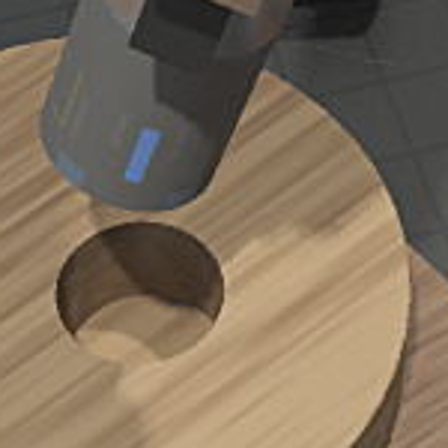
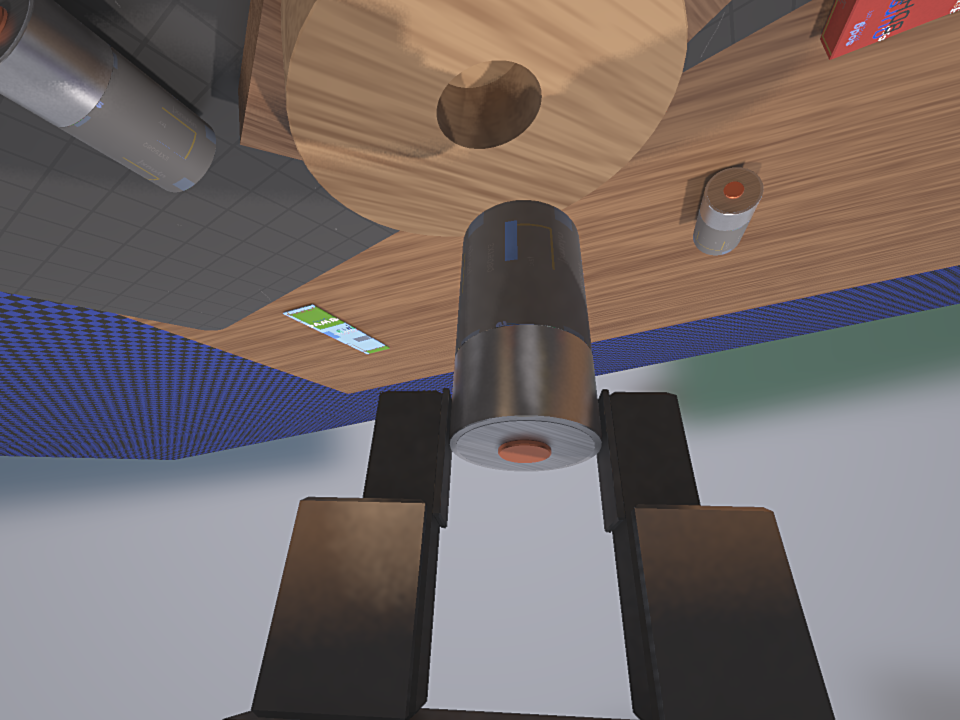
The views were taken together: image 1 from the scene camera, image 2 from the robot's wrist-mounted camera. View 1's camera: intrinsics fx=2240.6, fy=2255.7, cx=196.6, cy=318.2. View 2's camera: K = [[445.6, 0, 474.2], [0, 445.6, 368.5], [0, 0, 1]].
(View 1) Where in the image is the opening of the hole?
(139, 291)

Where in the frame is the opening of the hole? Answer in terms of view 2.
(489, 109)

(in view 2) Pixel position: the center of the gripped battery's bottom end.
(520, 246)

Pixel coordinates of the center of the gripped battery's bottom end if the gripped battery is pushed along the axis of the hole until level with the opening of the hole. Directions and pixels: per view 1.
(143, 294)

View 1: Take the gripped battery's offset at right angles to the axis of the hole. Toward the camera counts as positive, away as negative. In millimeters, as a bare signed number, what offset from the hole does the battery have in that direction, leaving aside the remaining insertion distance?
0.8

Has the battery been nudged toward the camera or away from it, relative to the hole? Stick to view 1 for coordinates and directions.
Toward it

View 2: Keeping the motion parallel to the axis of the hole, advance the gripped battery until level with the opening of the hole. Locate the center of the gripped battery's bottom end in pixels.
(490, 107)

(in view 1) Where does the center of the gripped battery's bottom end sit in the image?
(128, 142)

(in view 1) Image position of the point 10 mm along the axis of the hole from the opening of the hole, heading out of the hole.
(137, 262)

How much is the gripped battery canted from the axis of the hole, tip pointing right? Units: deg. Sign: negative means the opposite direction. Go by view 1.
-19

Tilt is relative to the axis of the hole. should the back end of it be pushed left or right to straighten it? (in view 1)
left

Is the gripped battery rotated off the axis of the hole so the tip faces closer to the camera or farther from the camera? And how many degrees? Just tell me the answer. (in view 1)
4 degrees closer

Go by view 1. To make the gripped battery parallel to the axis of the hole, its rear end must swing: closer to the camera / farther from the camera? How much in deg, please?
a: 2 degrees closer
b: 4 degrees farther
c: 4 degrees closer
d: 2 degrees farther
c

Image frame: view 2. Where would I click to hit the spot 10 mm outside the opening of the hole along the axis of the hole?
(494, 135)

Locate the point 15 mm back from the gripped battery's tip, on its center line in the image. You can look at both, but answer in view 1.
(151, 85)

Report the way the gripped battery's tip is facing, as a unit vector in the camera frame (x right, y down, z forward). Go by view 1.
[-0.29, 0.60, 0.75]
